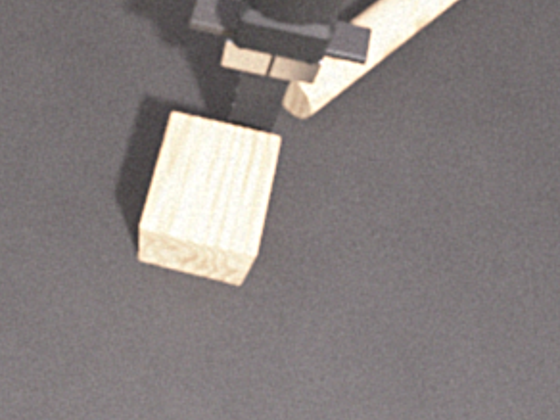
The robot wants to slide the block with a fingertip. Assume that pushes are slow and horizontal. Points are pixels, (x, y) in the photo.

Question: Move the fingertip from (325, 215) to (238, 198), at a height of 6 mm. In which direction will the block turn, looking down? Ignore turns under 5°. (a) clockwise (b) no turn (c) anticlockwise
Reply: c
